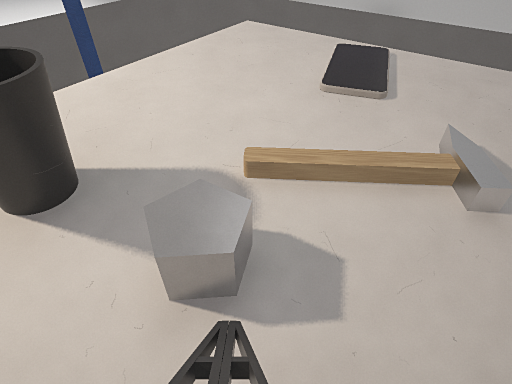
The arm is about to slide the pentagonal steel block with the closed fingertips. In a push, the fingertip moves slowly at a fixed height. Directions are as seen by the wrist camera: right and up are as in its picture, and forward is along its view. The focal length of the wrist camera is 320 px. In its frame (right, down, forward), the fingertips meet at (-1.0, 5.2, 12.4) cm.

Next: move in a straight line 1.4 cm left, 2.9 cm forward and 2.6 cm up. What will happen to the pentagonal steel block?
It slides along with almost no turn.

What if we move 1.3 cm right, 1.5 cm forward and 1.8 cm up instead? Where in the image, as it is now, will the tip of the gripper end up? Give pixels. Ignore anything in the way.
(261, 270)

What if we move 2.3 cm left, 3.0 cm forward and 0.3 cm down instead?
(186, 305)
